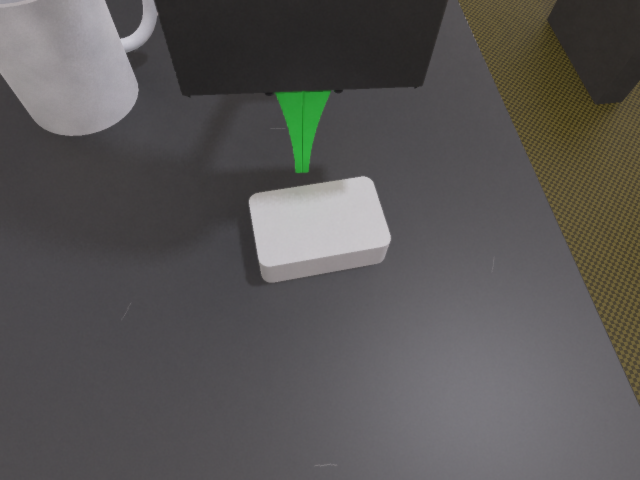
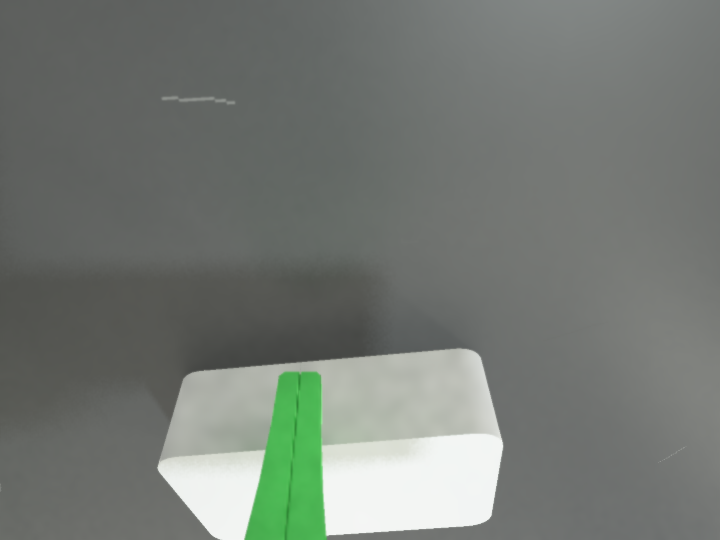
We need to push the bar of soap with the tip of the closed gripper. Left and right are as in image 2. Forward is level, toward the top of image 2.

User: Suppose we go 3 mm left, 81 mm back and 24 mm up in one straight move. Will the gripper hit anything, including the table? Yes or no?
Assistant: Yes
